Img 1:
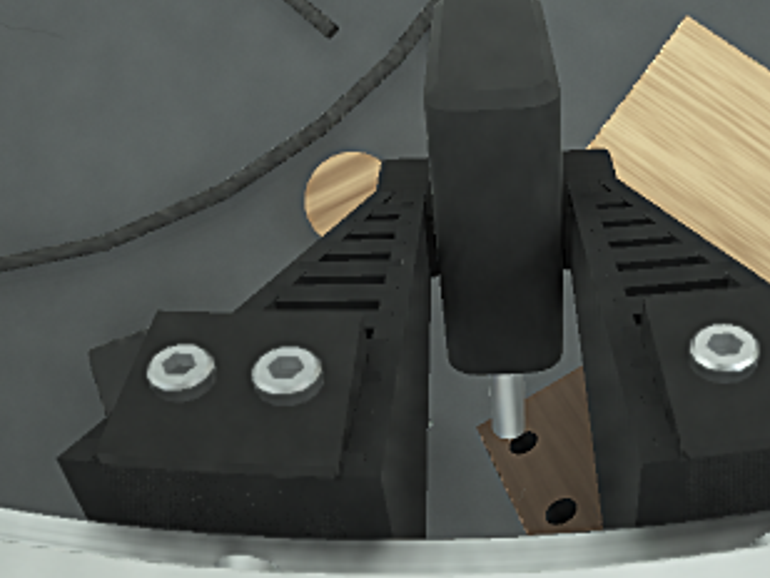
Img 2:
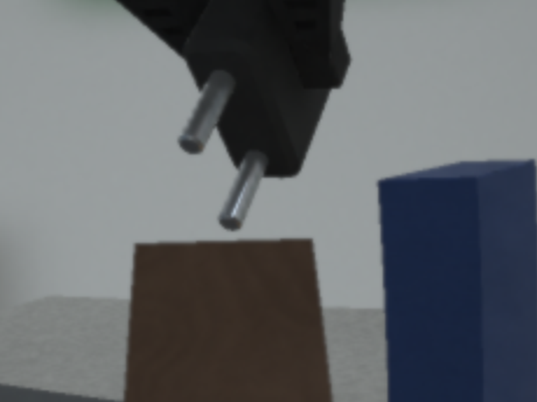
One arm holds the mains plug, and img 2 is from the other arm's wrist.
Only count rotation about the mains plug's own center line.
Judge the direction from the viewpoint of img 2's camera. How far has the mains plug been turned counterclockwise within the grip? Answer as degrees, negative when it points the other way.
0
